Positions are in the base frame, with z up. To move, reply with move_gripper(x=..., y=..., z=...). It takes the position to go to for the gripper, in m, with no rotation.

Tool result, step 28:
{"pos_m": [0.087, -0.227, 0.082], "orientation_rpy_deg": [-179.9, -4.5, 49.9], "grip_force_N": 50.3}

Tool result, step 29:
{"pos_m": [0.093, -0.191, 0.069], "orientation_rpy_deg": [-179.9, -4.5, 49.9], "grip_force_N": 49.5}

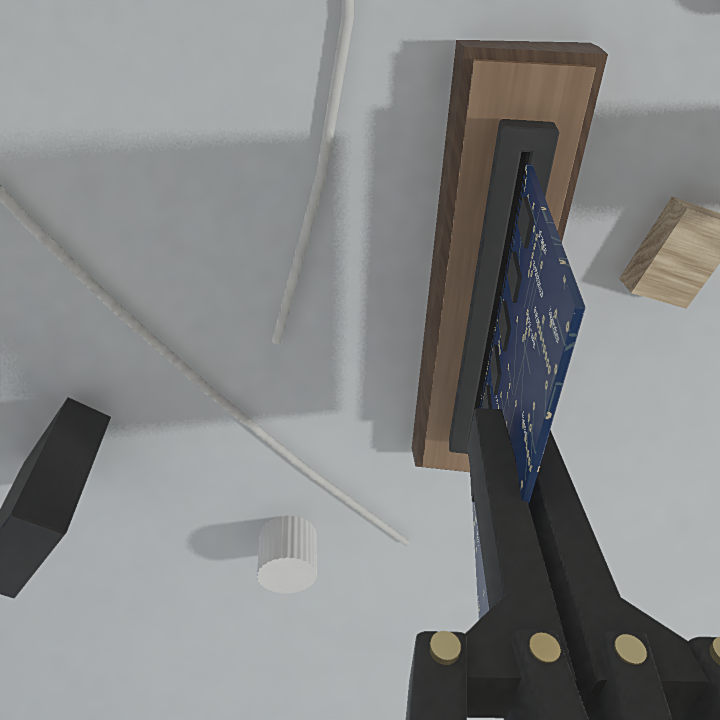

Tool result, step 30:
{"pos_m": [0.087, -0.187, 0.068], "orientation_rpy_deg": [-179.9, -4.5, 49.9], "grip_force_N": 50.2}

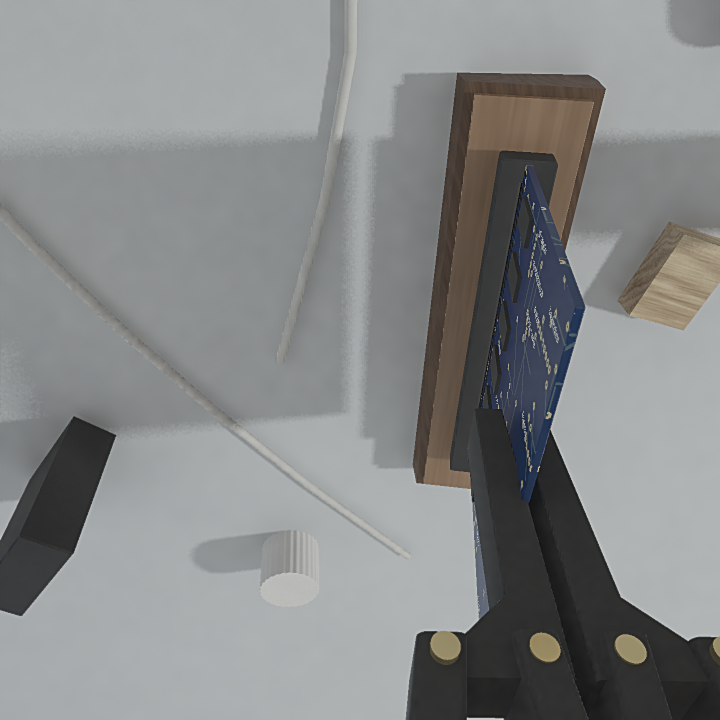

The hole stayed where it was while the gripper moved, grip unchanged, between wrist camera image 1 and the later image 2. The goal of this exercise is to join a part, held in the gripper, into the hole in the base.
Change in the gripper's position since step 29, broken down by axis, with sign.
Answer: [-0.006, 0.004, -0.001]

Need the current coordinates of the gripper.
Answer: [0.087, -0.187, 0.068]
